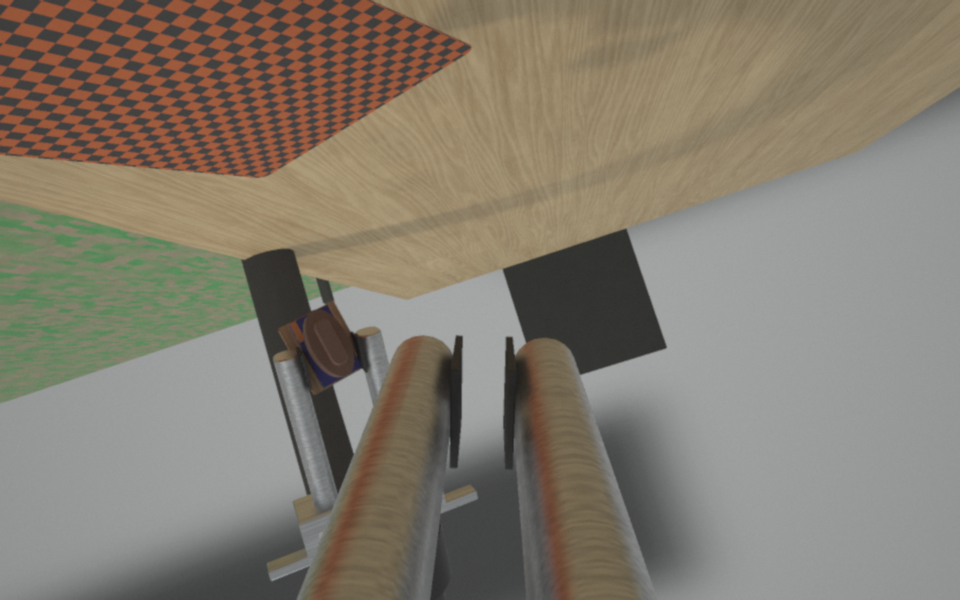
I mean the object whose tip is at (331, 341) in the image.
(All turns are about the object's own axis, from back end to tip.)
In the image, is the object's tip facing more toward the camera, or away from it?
Toward

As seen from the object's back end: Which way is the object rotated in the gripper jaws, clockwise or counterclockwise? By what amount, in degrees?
12 degrees clockwise
